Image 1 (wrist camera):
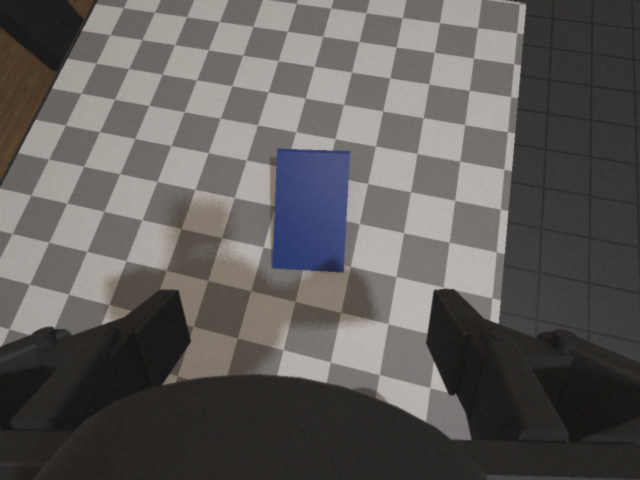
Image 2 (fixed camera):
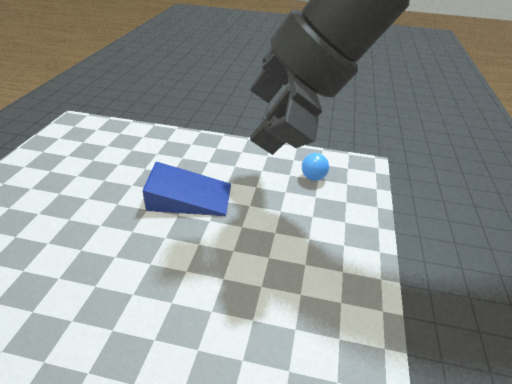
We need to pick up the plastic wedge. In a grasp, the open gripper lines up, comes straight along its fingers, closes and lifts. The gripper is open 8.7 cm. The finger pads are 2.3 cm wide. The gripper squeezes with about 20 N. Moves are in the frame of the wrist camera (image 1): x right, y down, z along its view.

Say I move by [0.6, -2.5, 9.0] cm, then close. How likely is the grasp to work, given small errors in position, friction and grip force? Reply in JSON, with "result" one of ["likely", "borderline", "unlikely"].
{"result": "borderline"}

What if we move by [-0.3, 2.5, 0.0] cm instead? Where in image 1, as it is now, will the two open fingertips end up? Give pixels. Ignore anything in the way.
[177, 385] and [421, 389]

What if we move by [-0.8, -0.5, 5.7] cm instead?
[219, 280] and [374, 279]

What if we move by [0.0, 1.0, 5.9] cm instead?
[235, 304] and [387, 305]

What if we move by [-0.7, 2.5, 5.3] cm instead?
[219, 335] and [378, 336]
